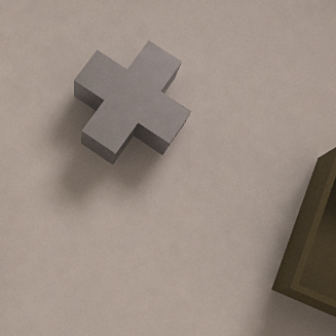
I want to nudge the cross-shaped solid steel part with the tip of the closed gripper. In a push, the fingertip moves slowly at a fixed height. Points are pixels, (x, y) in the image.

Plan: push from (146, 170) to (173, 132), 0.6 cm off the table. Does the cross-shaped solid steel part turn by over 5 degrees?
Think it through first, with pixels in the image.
In the image, it goes mostly up.
The center of mass is at (130, 103). Projected to the push's height, it's at (129, 107).
The push's line passes right of the center of mass.
Pushing up, right of the center of mass, turns it counterclockwise.
Answer: Yes.
